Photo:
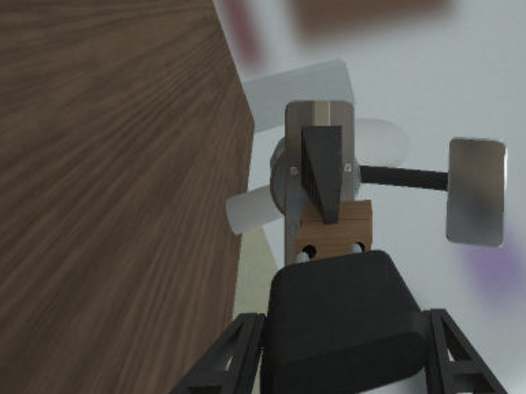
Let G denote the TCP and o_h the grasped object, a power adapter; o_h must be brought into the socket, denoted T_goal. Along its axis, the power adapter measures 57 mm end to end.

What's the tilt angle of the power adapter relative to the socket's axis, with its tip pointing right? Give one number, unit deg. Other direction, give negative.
-10

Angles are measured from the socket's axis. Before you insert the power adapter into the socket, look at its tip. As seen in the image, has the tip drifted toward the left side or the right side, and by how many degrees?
The left side, 10 degrees

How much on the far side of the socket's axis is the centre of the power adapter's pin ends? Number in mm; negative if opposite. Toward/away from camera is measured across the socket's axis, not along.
-2.6

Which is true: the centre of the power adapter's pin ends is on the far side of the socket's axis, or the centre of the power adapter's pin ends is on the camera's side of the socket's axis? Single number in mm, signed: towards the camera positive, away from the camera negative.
2.6

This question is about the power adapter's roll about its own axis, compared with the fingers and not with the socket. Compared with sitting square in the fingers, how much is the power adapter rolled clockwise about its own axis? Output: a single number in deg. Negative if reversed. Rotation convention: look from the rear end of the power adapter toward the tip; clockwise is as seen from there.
-5
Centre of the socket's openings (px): (333, 250)
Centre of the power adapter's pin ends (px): (328, 253)
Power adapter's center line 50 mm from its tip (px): (348, 347)
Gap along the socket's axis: 8.6 mm
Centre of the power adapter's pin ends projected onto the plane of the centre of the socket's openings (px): (330, 243)
